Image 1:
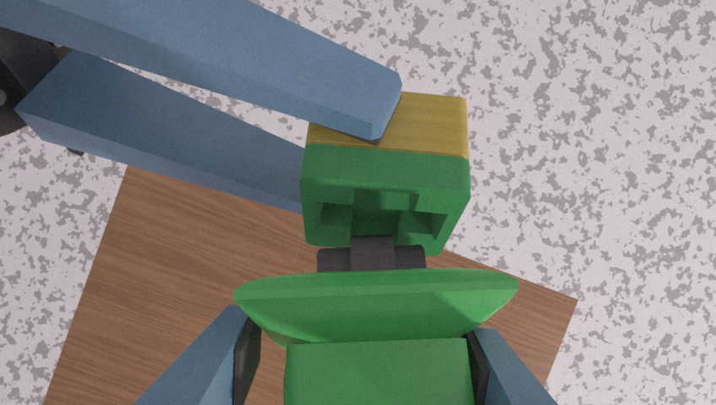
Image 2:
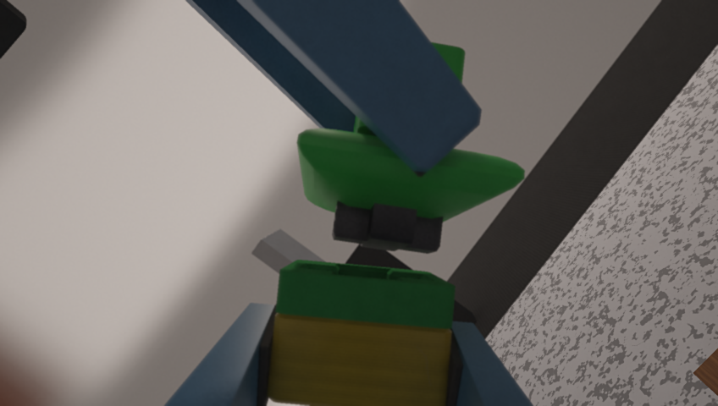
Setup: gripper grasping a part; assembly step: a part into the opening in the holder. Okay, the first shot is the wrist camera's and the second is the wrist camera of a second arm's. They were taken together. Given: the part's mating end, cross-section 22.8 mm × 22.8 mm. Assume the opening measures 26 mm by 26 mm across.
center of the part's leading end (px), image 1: [370, 252]
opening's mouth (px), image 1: [378, 222]
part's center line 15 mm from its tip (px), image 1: [373, 321]
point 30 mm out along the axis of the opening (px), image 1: [369, 363]
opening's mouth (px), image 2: [365, 271]
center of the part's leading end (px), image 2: [383, 245]
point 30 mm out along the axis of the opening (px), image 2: [377, 136]
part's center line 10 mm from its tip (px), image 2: [389, 200]
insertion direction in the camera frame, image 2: [-0.09, 0.99, -0.06]
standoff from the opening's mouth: 0.0060 m
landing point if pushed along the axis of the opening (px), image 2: [380, 273]
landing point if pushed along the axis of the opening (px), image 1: [371, 228]
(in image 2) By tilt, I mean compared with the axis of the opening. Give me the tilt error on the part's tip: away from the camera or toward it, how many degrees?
Toward the camera, 7.0°
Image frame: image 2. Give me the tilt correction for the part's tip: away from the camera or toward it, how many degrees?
Away from the camera, 7.0°
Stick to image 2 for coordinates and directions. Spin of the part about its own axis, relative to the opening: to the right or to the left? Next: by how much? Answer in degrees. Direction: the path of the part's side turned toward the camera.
3.1° right
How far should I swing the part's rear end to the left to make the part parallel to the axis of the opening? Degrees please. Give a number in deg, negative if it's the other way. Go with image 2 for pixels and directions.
2.3
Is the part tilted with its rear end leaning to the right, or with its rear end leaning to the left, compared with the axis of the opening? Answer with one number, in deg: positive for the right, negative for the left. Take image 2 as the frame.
2.3
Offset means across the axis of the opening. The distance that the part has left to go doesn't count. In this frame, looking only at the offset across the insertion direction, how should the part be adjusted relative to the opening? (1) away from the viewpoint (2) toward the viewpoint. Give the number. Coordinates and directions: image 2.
1
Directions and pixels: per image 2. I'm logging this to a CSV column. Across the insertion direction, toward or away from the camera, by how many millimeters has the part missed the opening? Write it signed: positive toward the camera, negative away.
1.0
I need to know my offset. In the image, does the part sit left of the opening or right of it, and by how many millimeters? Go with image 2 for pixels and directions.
Right of it, 3.4 mm
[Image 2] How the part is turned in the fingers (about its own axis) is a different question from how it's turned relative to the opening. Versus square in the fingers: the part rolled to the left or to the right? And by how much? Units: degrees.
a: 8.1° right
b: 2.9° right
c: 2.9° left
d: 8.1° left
b
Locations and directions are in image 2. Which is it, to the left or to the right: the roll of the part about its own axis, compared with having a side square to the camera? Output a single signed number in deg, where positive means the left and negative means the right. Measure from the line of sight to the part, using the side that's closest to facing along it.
-7.2
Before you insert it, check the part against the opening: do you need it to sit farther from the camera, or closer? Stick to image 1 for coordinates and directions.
Closer
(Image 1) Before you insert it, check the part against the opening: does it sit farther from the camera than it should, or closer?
Farther
